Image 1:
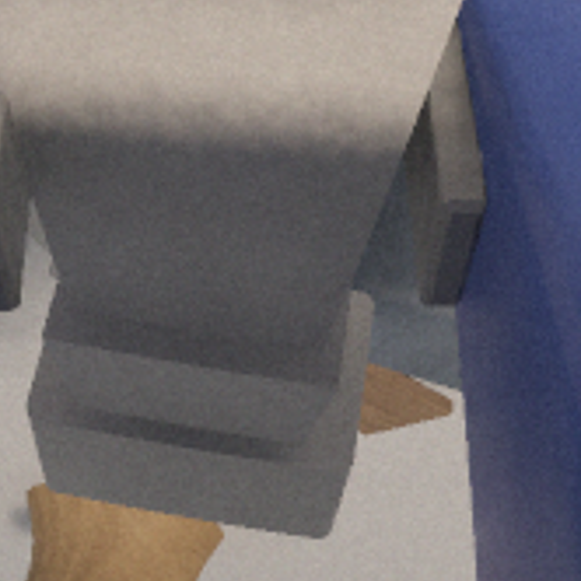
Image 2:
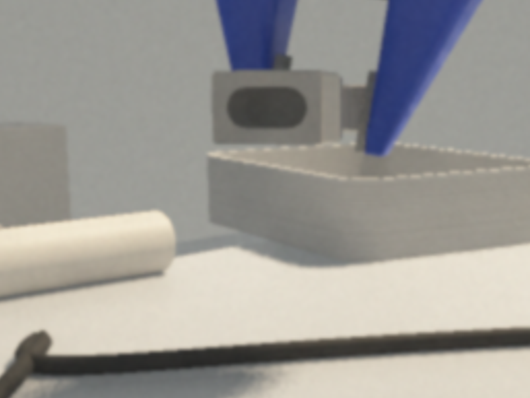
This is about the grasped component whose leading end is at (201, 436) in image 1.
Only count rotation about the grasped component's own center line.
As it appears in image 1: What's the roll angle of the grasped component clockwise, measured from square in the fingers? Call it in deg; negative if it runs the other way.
+10

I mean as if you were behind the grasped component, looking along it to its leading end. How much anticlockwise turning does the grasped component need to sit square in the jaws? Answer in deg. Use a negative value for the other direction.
+10

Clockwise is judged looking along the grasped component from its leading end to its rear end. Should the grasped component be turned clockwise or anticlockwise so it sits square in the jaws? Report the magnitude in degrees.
clockwise, 10°

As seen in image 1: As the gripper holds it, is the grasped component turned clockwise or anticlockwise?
clockwise
